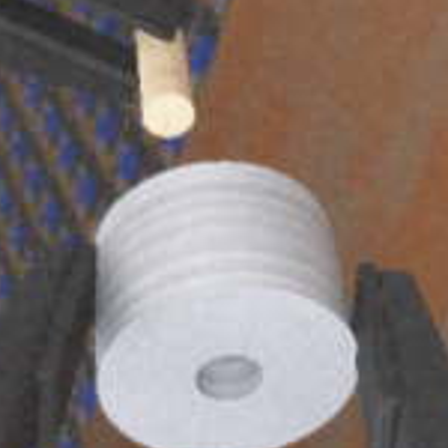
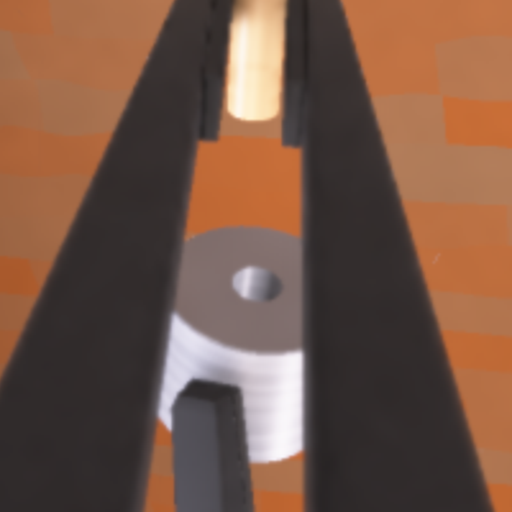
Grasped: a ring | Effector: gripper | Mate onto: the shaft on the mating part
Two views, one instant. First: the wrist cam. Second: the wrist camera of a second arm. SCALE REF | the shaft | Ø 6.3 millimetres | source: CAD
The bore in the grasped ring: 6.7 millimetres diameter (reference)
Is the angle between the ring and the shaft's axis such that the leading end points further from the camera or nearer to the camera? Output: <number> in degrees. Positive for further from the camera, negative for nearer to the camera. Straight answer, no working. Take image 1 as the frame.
-5
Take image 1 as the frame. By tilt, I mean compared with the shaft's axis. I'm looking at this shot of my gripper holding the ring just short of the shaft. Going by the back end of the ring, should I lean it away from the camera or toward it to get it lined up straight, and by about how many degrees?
Toward the camera, 5°
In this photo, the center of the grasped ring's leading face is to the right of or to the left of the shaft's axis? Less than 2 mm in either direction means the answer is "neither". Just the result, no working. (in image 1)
Right
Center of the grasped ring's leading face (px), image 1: (212,250)
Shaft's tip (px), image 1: (168,115)
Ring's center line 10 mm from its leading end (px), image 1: (221,320)
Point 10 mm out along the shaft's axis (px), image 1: (174,163)
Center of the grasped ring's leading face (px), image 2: (257,284)
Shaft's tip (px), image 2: (252,108)
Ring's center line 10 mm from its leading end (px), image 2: (248,344)
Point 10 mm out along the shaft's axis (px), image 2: (248,179)
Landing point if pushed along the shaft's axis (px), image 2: (270,101)
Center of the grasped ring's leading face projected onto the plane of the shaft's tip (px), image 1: (192,110)
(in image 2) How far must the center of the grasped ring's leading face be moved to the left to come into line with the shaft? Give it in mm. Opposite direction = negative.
2.1
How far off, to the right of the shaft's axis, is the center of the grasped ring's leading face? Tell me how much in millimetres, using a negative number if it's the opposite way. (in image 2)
2.1
